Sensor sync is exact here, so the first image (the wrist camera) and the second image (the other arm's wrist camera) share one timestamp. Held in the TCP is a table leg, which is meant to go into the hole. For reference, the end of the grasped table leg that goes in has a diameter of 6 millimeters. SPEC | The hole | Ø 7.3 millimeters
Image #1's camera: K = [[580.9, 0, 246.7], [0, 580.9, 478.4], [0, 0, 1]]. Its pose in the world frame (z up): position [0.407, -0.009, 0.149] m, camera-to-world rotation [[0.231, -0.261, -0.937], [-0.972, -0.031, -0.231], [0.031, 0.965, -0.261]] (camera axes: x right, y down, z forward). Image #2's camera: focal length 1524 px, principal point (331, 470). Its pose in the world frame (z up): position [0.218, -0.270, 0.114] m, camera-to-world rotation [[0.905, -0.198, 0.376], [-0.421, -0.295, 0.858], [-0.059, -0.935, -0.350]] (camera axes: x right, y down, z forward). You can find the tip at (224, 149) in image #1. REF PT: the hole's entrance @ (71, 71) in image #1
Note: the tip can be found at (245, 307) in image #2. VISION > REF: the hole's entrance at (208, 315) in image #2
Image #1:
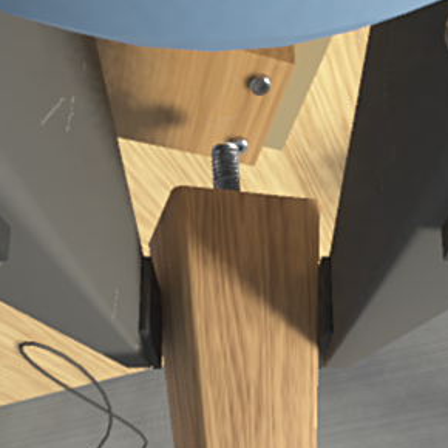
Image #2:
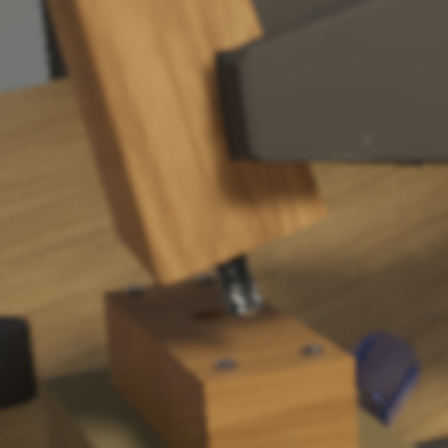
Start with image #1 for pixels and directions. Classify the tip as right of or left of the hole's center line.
right
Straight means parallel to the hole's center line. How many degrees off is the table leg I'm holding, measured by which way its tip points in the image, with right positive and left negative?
-4°
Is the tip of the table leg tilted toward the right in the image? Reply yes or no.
no
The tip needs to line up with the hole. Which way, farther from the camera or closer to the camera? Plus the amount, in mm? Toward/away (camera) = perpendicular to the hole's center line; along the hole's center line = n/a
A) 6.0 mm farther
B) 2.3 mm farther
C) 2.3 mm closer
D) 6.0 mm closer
D
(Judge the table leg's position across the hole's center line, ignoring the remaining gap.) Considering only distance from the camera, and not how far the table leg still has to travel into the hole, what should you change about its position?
Move it closer to the camera
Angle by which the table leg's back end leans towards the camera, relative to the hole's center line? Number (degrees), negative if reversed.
-16
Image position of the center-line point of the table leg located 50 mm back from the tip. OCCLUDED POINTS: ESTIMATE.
(238, 386)
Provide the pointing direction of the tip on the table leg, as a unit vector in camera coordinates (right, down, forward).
[-0.06, -1.00, -0.02]
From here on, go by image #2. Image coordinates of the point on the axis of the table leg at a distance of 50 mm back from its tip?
(152, 24)
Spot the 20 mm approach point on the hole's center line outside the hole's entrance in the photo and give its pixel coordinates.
(199, 211)
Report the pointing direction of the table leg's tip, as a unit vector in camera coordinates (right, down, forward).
[0.26, 0.82, 0.51]
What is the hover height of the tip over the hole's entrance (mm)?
8.7 mm
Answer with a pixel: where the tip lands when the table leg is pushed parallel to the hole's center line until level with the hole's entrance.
(249, 356)
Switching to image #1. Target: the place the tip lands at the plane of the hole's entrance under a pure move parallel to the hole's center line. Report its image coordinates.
(223, 116)
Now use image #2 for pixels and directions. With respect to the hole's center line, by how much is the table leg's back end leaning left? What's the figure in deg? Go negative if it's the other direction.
13
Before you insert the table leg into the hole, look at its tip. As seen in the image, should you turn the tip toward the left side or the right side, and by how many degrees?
The left side, 13 degrees
